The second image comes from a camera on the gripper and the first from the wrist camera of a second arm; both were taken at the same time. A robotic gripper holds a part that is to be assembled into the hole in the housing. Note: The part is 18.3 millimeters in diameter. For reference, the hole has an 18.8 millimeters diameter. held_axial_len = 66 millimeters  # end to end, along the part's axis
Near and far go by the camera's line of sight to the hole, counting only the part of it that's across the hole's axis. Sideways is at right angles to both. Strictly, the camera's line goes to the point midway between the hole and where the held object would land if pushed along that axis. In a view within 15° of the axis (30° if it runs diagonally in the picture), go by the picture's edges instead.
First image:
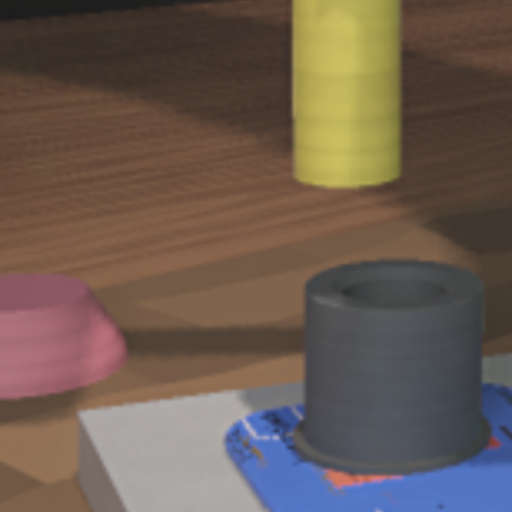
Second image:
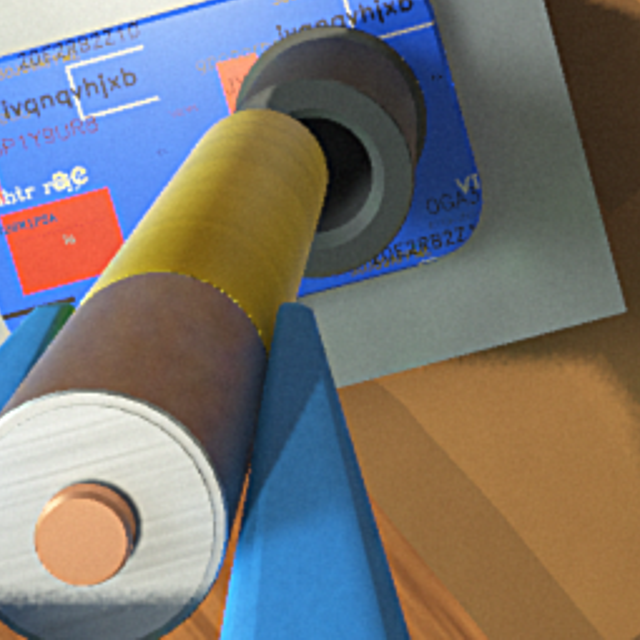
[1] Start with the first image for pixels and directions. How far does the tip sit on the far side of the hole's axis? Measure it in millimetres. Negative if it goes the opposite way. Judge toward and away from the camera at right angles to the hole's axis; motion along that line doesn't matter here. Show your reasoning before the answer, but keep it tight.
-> The first image: tip at [347, 176], hole at [394, 283]
The second image: tip at [259, 175], hole at [312, 179]
Let g be the gap along the axis, d the offset away from the first image's camera, and s the offset to the right in the first image
s ≈ -8.4 mm
In the first image it looks 19.0 mm out along the axis: 0.96 g + 0.29 d = 19.0
In the second image it looks -7.0 mm across the axis (right is positive): 0.97 d + 0.26 s = -7.0
Solving: g = 21.3 mm, d = -5.0 mm
Answer: -5.0
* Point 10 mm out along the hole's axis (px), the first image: [395, 230]
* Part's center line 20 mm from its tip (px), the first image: [346, 65]
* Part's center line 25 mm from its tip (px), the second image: [219, 258]
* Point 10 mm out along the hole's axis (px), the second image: [304, 205]
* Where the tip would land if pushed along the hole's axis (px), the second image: [282, 125]
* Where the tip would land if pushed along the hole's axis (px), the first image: [346, 292]
